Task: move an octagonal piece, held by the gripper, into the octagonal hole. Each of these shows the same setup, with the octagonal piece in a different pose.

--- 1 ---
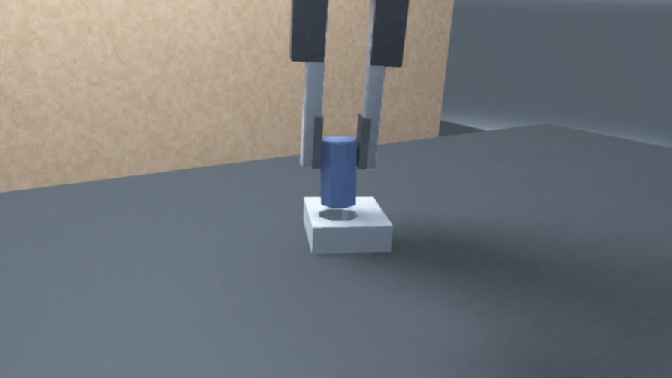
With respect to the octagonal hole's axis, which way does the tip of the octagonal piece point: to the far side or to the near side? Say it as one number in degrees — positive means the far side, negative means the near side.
-3
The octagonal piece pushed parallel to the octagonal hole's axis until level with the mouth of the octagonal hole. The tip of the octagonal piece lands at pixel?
(337, 214)
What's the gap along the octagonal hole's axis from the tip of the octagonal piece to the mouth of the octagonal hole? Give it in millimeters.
8.3 mm

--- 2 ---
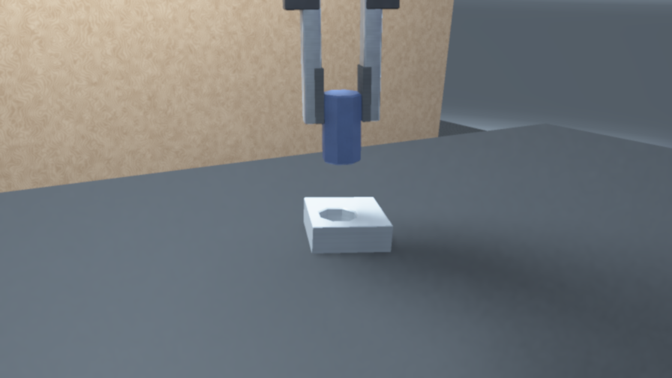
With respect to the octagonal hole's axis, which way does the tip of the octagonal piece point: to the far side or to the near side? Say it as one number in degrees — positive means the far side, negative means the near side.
+2
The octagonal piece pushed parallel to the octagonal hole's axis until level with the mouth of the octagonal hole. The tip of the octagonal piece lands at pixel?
(338, 214)
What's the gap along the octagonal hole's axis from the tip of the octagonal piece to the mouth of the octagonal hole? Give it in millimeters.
43.3 mm

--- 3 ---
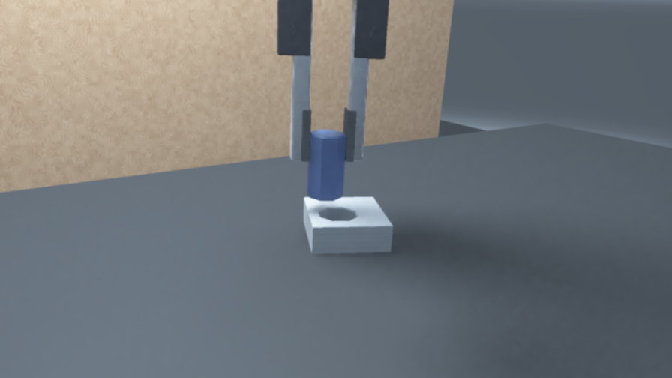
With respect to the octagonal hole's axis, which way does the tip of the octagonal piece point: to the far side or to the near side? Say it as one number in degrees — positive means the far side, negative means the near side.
0
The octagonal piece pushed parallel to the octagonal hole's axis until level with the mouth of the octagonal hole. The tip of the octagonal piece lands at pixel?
(324, 209)
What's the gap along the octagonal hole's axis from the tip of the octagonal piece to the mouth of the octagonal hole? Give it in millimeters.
11.3 mm

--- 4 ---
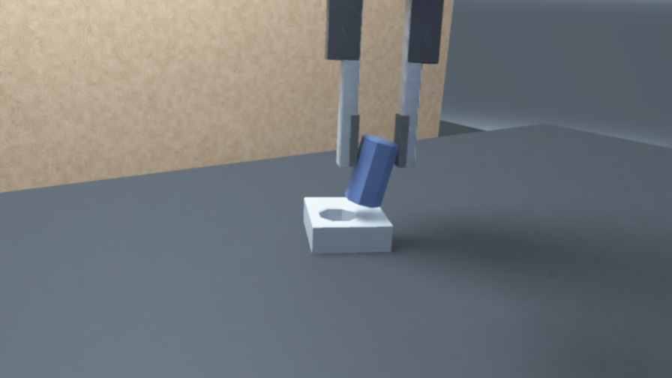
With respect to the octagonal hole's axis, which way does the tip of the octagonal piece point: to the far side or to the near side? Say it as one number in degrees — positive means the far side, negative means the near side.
-5
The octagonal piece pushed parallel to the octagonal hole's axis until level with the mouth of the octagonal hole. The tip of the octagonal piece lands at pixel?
(361, 215)
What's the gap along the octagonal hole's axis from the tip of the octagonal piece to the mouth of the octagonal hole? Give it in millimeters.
10.9 mm

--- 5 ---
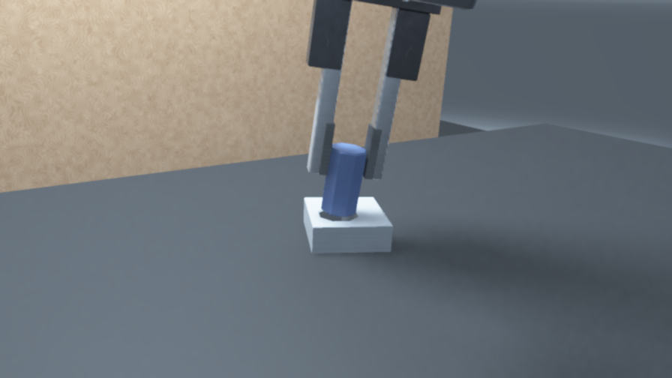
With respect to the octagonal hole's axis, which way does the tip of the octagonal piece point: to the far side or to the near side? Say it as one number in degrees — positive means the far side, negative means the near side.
+2
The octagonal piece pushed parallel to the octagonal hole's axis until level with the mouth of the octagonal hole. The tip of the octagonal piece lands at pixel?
(337, 214)
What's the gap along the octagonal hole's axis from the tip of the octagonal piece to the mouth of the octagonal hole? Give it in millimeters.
3.4 mm

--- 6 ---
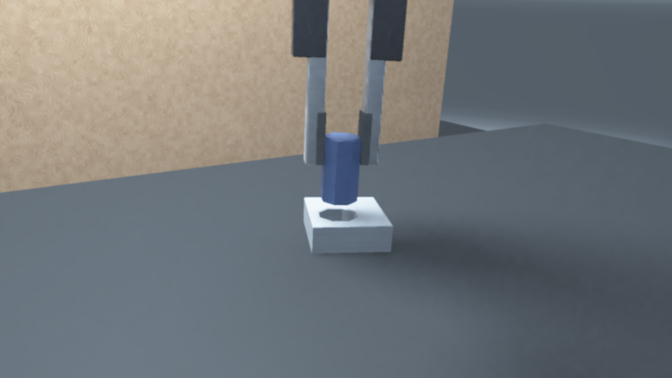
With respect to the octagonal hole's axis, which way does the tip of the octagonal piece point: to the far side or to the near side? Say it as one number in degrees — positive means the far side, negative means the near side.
0
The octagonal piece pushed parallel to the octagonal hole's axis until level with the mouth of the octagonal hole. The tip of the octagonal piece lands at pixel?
(337, 214)
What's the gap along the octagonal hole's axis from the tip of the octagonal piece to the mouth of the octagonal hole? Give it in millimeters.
11.4 mm
